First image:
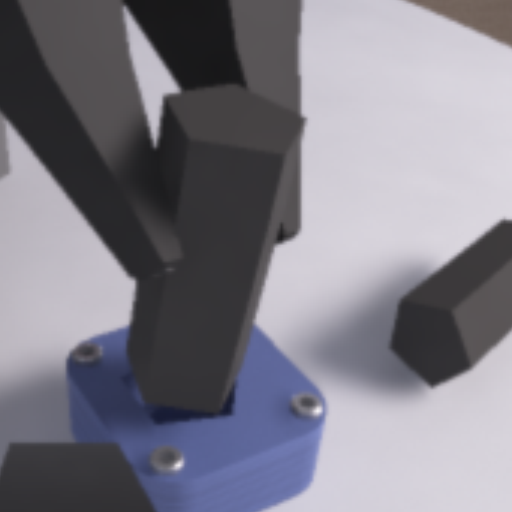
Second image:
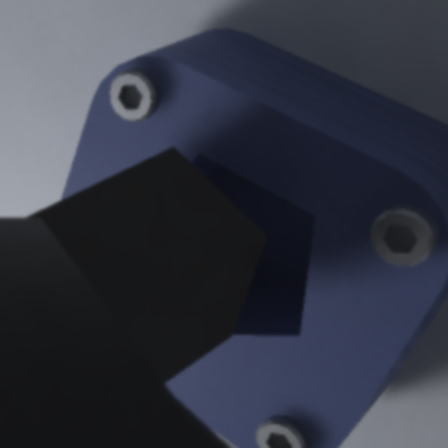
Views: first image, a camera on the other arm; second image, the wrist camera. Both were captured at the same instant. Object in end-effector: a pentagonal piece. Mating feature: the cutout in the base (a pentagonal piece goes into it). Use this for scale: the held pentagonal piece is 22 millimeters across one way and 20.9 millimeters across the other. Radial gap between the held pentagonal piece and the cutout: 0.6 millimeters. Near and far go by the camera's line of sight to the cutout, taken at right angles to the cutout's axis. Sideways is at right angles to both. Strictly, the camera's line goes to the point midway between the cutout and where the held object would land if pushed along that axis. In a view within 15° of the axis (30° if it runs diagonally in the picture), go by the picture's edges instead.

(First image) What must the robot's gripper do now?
Swing the pentagonal piece's rear end 8° to the left and 2° further from the camera, pivoting on its tip. Roll it 14° anticlockwise, as seen from its rear end. Move the pentagonal piece 3.9 mm further from the camera. Then push it straight in.
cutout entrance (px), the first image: (183, 384)
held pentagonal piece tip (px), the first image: (183, 371)
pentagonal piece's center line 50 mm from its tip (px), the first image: (233, 131)
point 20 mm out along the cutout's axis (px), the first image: (186, 300)
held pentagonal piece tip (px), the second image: (177, 245)
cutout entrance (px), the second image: (222, 256)
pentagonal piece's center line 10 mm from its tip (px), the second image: (119, 279)
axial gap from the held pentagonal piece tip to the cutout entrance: 6.5 mm
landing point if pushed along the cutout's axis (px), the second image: (205, 227)
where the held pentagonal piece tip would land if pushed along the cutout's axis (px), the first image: (182, 398)

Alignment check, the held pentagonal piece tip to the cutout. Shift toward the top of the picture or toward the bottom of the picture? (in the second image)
down
